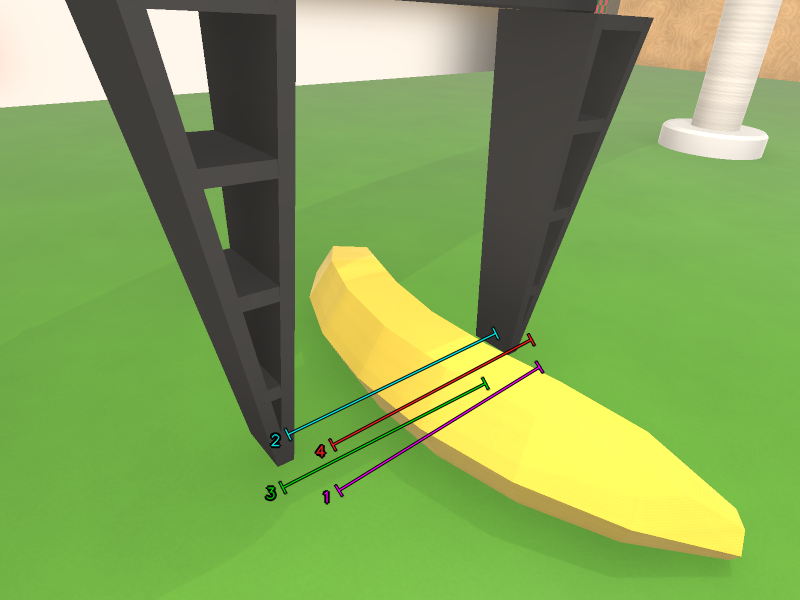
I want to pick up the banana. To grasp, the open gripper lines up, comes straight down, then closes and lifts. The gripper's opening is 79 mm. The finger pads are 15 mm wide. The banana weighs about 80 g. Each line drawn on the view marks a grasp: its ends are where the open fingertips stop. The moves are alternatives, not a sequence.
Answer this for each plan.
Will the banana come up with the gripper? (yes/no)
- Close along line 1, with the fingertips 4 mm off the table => yes
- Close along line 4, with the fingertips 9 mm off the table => yes
